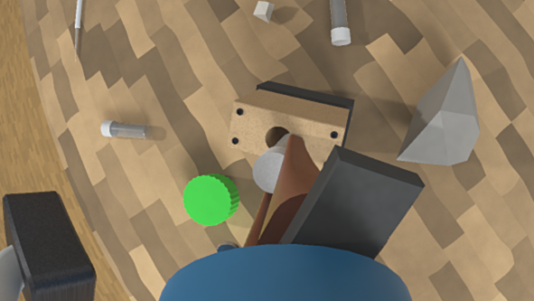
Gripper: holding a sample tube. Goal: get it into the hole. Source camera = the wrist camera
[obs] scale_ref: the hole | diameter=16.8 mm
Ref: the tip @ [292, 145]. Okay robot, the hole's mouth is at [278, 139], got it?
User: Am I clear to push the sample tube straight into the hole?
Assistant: Not yet. Tilt the sample tube's tail end 4° left and 6° down in the image, pivoting on its tip. Shift the sample tube 9.1 mm left and 2.0 mm up in the image. Then push it straight in.
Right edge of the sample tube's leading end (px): [304, 146]
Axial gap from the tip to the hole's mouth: 3.0 mm
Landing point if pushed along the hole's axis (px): [293, 144]
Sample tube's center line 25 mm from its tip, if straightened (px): [282, 159]
